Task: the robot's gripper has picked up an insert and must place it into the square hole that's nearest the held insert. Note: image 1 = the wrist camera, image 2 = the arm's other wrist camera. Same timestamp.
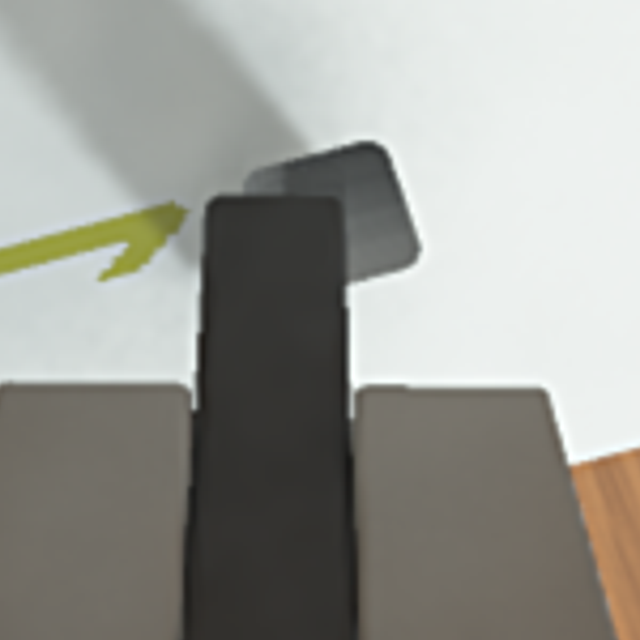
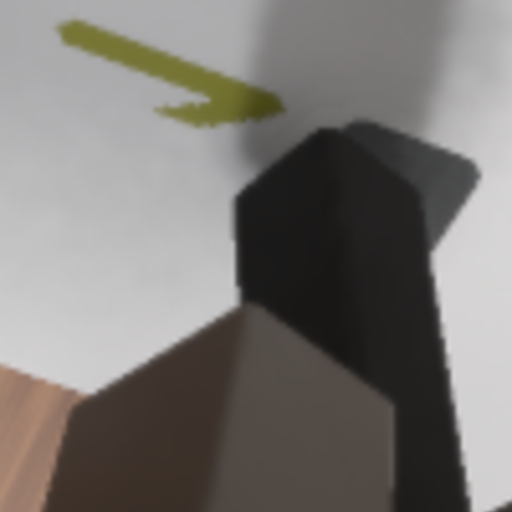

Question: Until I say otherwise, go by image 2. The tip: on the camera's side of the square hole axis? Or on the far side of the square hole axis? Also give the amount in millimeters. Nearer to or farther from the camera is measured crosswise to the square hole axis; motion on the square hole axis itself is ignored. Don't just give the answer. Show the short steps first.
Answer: Image 2: tip at (326, 201), square hole at (383, 197)
Image 1: tip at (274, 255), square hole at (332, 219)
Let g be the gap along the axis, d the offset away from image 2's camera, and s the offset to the right in image 2
s ≈ -3.0 mm
In image 2 it looks -0.2 mm out along the axis: 0.65 g + 0.76 d + 0.01 s = -0.2
In image 1 it looks -3.2 mm across the axis (right is positive): 0.79 d + 0.61 s = -3.2
Solving: g = 1.8 mm, d = -1.7 mm
Answer: camera's side, 1.7 mm
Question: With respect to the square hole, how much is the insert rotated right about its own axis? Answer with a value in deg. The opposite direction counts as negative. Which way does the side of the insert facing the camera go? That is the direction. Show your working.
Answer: Across its tip, its midline runs from (275, 241) to (379, 160)
Matched to the square hole, that would run from (293, 251) to (360, 149)
So it's rolled about 18° right
Answer: +18
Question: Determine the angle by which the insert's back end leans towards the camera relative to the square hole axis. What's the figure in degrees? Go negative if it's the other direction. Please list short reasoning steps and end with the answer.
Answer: If it were straight, the insert would be seen about 41° from end-on
It's seen about 43° from end-on
Its back end leans 43 - 41 = 2° away from the camera, so its tip points towards the camera
Answer: -2
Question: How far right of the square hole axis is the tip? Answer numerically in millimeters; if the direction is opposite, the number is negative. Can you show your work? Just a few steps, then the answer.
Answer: Tip at (326, 201), square hole at (383, 197)
Gap along the axis ≈ 1.6 mm
Pushed straight in, it lands at (324, 181)
Its miss has a component of 56.5 px left
Scale that way ≈ 18.57 px/mm
Offset = 56.5 / 18.57 = 3.0 mm
Answer: -3.0
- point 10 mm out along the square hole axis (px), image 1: (331, 316)
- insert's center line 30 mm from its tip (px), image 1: (269, 615)
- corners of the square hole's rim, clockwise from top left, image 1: (236, 174), (383, 134), (428, 264), (282, 302)
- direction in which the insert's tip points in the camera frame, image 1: [-0.01, -0.40, 0.92]
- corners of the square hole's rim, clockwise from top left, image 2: (350, 113), (490, 166), (416, 278), (278, 228)
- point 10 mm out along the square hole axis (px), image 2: (405, 331)
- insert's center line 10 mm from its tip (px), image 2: (342, 344)
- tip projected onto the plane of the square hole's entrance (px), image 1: (275, 240)
